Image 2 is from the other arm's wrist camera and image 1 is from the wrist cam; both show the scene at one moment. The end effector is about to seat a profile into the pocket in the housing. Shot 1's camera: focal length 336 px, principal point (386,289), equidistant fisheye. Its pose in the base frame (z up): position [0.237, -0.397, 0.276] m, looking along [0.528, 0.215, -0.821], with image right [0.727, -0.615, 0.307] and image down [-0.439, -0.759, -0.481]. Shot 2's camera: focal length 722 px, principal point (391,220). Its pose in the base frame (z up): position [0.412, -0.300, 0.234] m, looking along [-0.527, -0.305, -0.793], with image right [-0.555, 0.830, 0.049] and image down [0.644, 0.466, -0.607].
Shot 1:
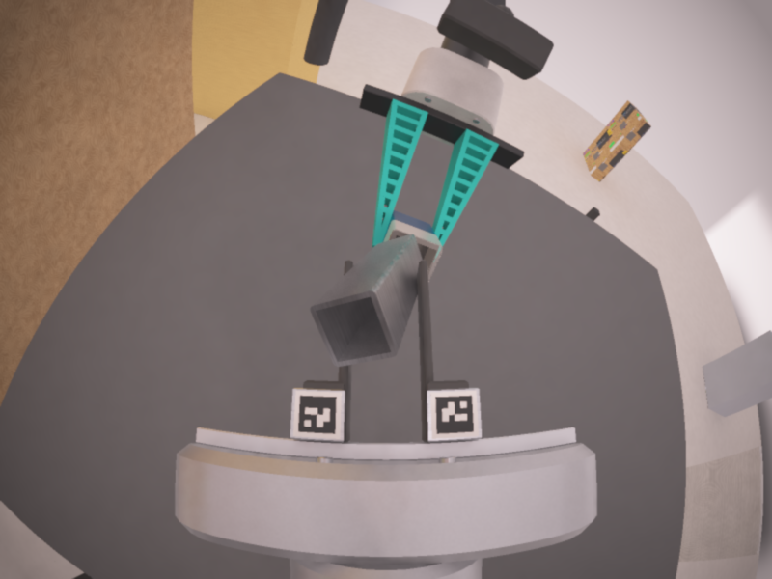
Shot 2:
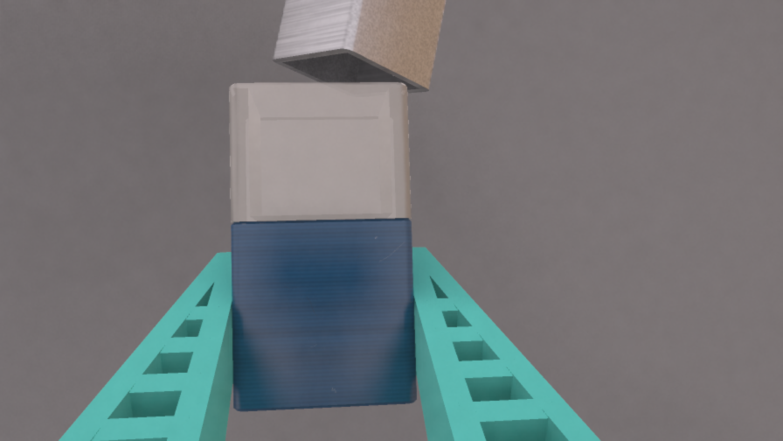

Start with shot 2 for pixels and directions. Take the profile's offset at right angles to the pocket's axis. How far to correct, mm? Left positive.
5.4 mm
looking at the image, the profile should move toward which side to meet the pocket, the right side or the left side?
the left side
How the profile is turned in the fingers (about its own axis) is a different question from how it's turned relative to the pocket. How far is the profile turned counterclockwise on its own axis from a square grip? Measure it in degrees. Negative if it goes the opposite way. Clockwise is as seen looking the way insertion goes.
19.1
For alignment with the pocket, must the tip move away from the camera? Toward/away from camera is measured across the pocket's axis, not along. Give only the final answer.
Yes
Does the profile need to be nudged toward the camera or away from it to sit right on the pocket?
Away from it
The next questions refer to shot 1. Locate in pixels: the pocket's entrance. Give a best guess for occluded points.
(409,262)
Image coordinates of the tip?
(400,258)
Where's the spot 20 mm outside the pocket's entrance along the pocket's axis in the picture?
(411,277)
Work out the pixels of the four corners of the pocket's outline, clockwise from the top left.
(396,235), (437,250), (420,287), (381,274)
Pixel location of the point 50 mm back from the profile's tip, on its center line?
(377,294)
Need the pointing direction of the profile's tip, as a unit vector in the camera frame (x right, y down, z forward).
[0.21, -0.34, 0.92]
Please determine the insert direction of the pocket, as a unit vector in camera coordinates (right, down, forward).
[0.00, -0.42, 0.91]
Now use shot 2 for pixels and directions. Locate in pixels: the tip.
(350,75)
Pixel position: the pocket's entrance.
(319,103)
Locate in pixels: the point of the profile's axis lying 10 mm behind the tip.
(362,19)
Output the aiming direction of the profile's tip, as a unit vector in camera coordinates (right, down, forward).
[-0.19, 0.98, -0.10]
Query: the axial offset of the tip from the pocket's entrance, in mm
4.3 mm
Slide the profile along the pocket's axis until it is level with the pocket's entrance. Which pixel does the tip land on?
(351,100)
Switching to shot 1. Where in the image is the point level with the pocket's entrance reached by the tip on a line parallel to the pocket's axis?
(400,255)
